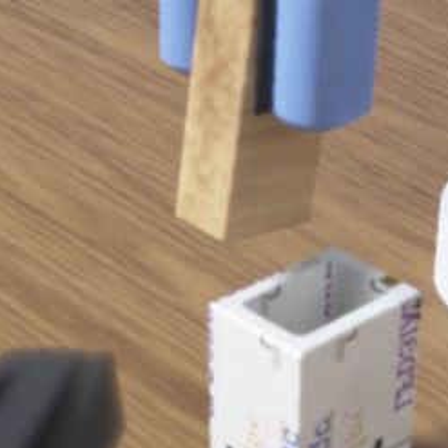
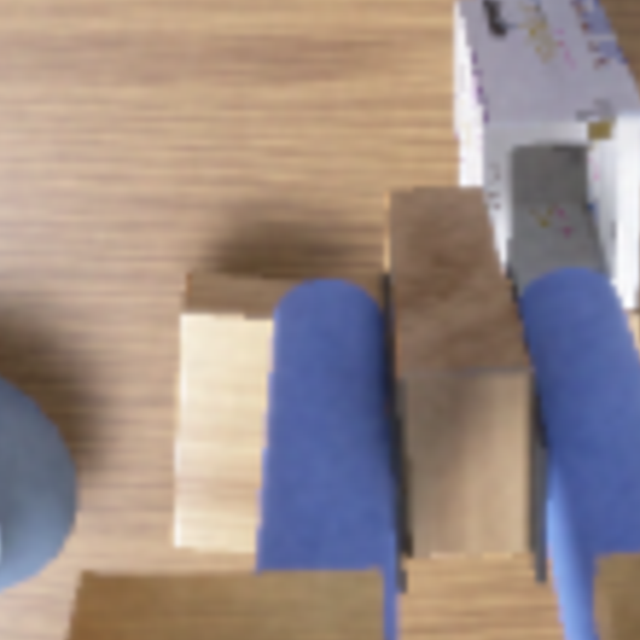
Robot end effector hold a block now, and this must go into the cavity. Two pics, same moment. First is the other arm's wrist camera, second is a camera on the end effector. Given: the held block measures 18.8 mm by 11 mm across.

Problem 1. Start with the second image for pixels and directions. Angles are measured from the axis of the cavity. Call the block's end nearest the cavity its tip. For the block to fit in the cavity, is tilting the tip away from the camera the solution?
No
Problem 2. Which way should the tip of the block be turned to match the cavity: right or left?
Right
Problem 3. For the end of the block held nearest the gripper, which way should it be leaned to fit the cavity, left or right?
left
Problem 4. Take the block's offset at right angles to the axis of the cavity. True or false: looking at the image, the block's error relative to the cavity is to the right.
False
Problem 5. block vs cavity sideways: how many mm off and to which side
15.3 mm, left
